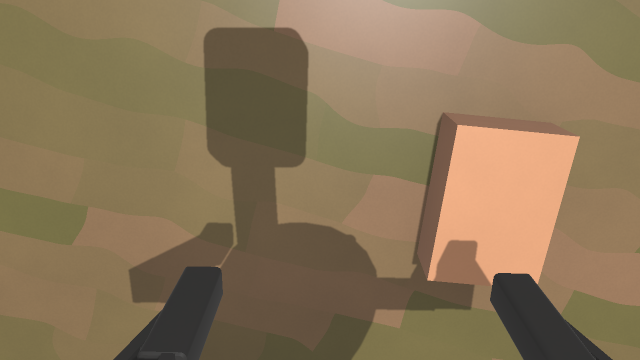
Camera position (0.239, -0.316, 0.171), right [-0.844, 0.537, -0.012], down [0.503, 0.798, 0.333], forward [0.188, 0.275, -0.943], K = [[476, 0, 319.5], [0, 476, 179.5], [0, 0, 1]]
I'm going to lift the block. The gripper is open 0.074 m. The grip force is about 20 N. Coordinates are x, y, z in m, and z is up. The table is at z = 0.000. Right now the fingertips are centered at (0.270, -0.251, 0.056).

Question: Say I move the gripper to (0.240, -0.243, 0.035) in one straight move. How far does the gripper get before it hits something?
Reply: All the way

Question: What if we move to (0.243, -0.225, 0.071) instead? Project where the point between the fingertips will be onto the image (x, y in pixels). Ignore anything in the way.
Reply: (508, 344)

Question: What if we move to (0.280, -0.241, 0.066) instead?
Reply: (346, 351)

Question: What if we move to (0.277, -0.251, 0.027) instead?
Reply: (333, 247)

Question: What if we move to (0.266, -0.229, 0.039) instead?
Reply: (398, 301)

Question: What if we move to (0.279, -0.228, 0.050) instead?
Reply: (370, 343)

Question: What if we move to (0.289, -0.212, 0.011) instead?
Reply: (359, 318)
